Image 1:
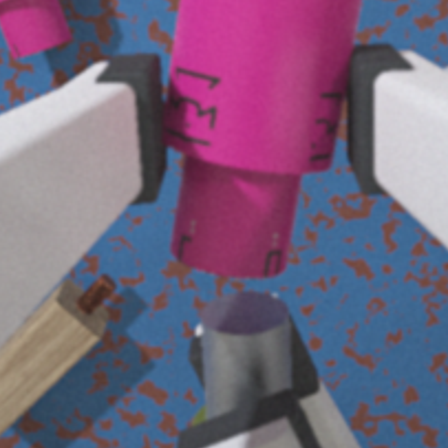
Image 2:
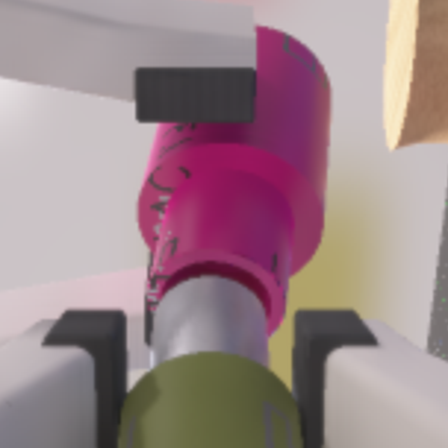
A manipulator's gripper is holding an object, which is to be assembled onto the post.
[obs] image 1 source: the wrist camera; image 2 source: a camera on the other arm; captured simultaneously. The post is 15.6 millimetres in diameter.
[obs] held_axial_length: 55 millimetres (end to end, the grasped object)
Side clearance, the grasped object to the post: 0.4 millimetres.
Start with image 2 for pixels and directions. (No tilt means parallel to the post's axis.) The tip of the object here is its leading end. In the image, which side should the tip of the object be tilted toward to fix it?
Right
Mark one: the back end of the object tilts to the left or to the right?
right
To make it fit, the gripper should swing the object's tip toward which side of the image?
Right
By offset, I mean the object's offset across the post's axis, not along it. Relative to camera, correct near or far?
Near
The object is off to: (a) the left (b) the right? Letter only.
b
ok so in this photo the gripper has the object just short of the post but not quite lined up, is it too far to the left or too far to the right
too far to the right
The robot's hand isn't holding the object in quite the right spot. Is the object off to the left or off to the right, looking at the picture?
It's off to the right.
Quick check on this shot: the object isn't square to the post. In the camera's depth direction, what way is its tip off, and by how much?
Away from the camera, 12°
